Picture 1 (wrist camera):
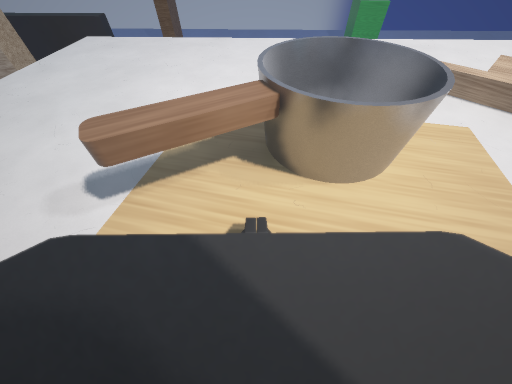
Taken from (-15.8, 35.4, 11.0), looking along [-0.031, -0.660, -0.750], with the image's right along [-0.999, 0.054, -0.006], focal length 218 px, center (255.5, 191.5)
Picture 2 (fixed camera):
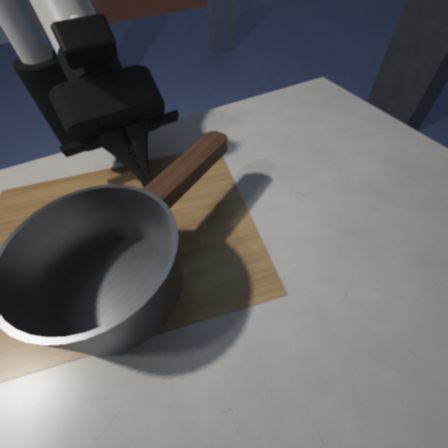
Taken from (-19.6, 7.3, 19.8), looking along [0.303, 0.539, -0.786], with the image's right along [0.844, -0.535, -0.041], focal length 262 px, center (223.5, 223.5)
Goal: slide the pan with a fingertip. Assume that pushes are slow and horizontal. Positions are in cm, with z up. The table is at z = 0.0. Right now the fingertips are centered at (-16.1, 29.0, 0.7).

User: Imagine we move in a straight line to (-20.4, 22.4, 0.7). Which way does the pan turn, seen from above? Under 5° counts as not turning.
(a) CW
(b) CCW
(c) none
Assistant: c
